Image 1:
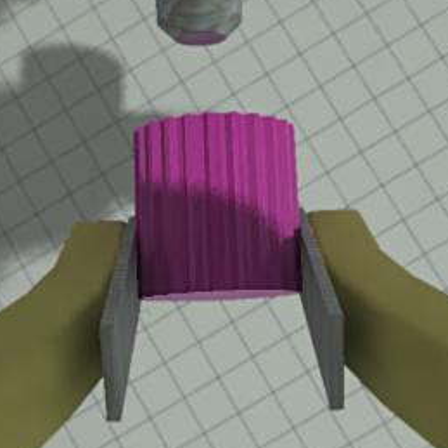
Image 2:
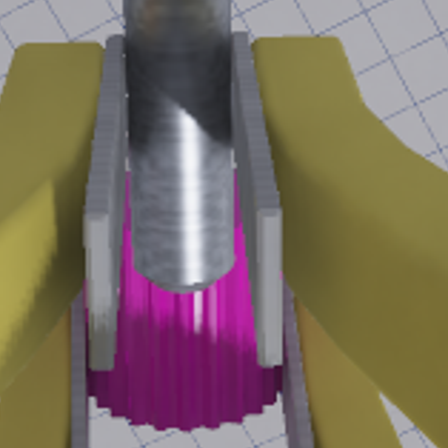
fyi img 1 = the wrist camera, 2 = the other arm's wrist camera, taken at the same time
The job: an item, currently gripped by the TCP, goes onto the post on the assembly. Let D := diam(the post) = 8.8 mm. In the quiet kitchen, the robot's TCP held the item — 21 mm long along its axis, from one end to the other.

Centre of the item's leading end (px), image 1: (214, 132)
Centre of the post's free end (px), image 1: (200, 38)
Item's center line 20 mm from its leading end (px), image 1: (220, 285)
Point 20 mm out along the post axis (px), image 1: (209, 235)
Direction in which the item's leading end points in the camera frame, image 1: [-0.04, -0.98, 0.17]
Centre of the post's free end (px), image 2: (184, 279)
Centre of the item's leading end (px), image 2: (181, 196)
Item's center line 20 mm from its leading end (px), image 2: (185, 371)
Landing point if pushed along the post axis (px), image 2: (180, 158)
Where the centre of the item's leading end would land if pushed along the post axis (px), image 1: (212, 99)

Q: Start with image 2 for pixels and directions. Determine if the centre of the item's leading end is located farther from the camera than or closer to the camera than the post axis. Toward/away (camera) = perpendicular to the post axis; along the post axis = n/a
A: Farther

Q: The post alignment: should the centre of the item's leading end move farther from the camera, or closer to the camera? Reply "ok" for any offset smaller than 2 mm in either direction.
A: Closer

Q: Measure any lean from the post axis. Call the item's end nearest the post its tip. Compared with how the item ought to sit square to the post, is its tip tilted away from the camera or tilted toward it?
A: Away from the camera
